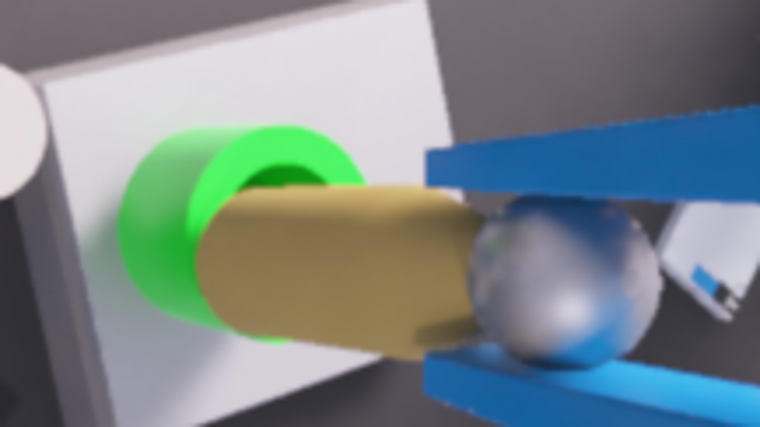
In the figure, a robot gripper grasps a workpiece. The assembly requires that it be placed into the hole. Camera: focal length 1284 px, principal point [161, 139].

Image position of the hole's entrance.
[285, 233]
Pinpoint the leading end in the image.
[259, 262]
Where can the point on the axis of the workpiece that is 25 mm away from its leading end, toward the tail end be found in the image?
[352, 267]
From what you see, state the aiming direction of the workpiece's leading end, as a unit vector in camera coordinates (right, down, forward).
[-0.45, 0.06, 0.89]
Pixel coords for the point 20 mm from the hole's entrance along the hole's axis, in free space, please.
[355, 242]
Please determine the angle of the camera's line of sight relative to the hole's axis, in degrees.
31
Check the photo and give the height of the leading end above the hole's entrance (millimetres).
3.5
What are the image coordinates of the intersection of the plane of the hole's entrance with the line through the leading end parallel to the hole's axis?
[248, 260]
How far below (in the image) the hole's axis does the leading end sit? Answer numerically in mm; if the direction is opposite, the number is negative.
5.1
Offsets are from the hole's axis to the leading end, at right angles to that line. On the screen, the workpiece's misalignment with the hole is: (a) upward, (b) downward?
(b) downward
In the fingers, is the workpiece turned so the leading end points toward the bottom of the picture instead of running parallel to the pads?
yes
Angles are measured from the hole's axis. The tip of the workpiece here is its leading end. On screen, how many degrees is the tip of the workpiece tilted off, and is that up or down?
3°, down
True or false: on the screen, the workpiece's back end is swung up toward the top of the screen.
True
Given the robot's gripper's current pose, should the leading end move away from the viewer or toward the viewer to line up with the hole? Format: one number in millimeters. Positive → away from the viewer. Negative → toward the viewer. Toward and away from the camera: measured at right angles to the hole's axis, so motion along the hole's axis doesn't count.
6.1
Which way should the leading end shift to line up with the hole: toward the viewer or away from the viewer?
away
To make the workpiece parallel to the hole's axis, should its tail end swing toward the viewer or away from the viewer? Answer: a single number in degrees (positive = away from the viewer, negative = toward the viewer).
-1
